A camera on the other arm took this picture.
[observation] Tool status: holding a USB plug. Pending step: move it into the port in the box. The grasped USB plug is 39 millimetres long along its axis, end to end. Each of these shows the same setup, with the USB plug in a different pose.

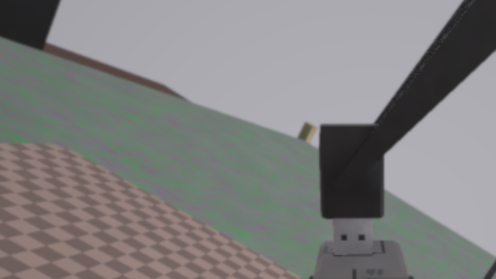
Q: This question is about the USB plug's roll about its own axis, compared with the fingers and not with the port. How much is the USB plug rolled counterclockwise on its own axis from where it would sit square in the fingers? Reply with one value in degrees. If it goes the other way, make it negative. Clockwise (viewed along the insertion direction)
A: 0

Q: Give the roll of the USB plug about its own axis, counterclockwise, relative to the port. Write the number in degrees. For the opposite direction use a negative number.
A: 0

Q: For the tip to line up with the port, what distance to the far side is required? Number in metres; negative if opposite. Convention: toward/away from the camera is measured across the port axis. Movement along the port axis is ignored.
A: 0.0001
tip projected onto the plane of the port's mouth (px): (353, 253)

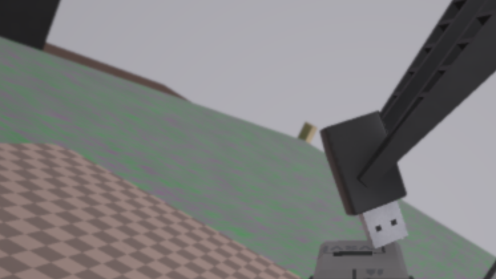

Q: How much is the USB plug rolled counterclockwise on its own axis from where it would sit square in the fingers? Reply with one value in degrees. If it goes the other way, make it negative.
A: 2

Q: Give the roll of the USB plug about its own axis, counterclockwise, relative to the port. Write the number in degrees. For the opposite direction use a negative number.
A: 20

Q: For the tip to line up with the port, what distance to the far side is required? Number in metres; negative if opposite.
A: -0.0017
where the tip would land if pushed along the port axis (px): (389, 251)

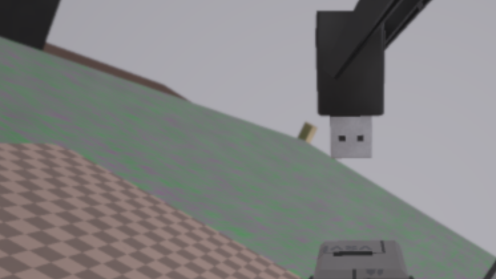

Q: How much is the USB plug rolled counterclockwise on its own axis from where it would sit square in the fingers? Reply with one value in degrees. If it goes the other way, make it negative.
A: 15

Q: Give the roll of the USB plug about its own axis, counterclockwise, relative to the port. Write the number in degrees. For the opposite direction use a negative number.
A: 0

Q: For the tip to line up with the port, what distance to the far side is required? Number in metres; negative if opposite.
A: -0.0001
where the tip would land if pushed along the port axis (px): (352, 253)
